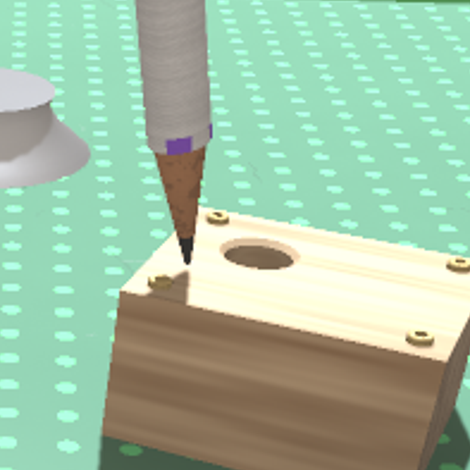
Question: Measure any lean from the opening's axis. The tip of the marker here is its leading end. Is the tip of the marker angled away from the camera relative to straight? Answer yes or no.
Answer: yes
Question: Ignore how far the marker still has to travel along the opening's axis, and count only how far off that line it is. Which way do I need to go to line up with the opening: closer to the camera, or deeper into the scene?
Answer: Deeper into the scene.
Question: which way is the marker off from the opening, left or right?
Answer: left
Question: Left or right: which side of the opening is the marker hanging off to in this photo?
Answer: left
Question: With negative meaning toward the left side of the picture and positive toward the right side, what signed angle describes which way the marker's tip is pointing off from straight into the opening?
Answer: +11°
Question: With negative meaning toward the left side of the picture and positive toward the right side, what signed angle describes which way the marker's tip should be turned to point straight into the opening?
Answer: -11°
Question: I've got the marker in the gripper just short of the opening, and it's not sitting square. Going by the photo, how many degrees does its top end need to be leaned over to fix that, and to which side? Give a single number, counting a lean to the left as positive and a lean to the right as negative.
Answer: -11°
